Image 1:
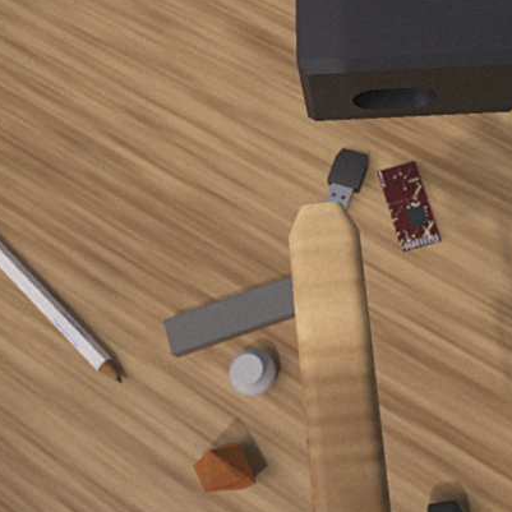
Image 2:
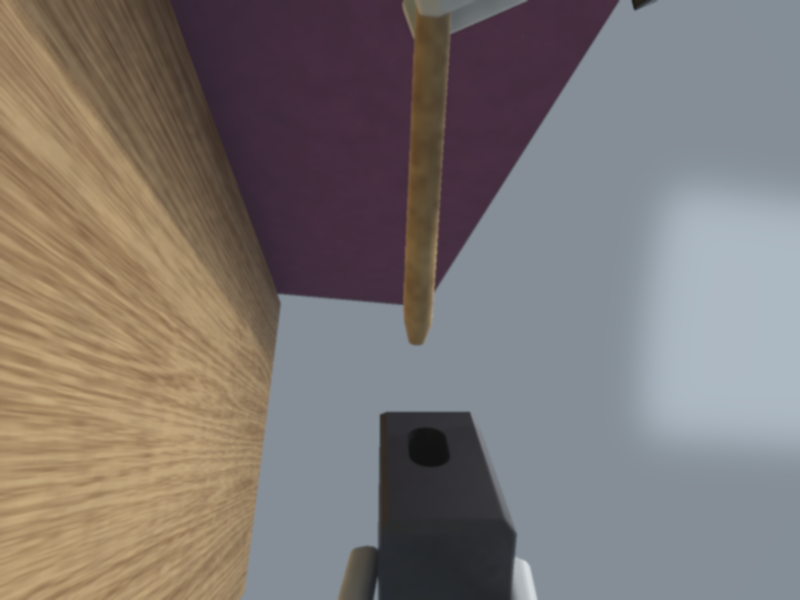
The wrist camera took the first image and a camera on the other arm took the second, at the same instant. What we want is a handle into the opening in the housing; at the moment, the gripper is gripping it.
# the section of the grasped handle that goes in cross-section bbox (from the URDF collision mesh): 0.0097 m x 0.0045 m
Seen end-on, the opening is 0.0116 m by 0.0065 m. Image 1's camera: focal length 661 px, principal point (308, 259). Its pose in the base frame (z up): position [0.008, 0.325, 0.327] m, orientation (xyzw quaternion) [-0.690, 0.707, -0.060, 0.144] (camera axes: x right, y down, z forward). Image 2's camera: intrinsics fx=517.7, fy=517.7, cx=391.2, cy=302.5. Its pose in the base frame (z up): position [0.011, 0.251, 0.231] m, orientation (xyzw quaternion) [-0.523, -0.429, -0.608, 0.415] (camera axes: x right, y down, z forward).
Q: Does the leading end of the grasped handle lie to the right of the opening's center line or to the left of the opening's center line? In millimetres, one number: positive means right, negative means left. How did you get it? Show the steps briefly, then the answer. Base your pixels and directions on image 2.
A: Leading end at (415, 338), opening at (428, 445)
Gap along the axis ≈ 14.4 mm
Pushed straight in, it lands at (414, 413)
Its miss has a component of 14.6 px left
Scale that way ≈ 5.9 px/mm
Offset = 14.6 / 5.9 = 2.5 mm
Answer: -2.5
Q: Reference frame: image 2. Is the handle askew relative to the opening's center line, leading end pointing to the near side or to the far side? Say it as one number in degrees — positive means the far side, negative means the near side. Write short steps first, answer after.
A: If it were straight, the handle would be seen about 69° from end-on
It's seen about 65° from end-on
Its back end leans 69 - 65 = 4° to the near side, so its leading end points to the far side
Answer: +4
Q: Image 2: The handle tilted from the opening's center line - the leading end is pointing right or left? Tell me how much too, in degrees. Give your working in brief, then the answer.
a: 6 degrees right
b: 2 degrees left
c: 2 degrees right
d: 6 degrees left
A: Leading end at (415, 338)
30 mm back along its center line: (425, 157)
If it were straight, that would be at (419, 156)
The difference has a component of 5.6 px right
At about 6.56 px/mm, that's 5.6 / 6.56 = 0.9 mm
Its back end leans asin(0.9 / 30) = 2° that way, so its leading end points left
Answer: b
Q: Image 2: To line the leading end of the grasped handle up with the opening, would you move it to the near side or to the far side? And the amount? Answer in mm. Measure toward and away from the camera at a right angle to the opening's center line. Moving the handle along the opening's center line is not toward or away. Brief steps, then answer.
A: Image 2: leading end at (415, 338), opening at (428, 445)
Image 1: leading end at (321, 206), opening at (394, 98)
Let g be the gap along the axis, d the offset away from image 2's camera, and s the offset to the right in image 2
s ≈ -2.5 mm
In image 2 it looks 17.7 mm out along the axis: 0.85 g + 0.53 d + 0.01 s = 17.7
In image 1 it looks -10.6 mm across the axis (right is positive): -0.99 d + 0.15 s = -10.6
Solving: g = 14.4 mm, d = 10.3 mm
Answer: Near side, 10.3 mm
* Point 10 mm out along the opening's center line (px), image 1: (397, 168)
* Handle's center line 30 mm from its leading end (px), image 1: (343, 431)
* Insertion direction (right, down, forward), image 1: [-0.02, -0.98, 0.19]
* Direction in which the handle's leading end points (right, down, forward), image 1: [-0.09, -0.97, 0.22]
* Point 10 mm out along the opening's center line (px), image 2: (429, 389)
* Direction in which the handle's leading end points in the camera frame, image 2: [-0.03, 0.93, 0.36]
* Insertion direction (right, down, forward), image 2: [-0.01, 0.96, 0.29]
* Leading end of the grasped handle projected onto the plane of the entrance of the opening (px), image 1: (318, 107)
